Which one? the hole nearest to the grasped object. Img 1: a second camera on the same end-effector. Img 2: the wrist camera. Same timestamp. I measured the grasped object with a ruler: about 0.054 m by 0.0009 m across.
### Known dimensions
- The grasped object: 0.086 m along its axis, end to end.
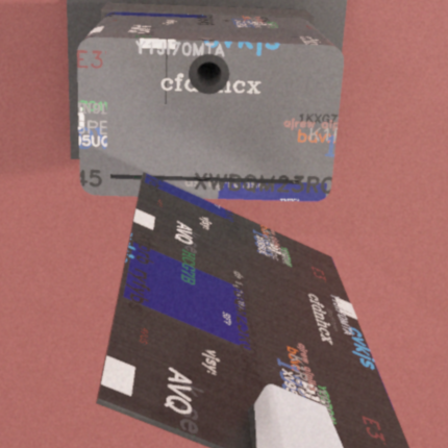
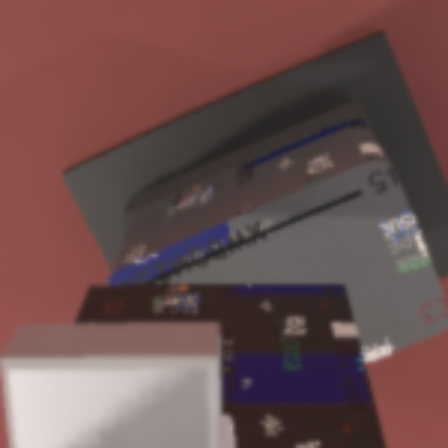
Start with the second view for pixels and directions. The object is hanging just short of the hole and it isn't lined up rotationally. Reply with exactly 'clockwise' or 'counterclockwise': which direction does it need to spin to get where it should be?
counterclockwise
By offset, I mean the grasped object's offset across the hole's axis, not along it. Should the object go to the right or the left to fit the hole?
It should go to the right.
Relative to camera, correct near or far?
Near
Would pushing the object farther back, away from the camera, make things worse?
Yes
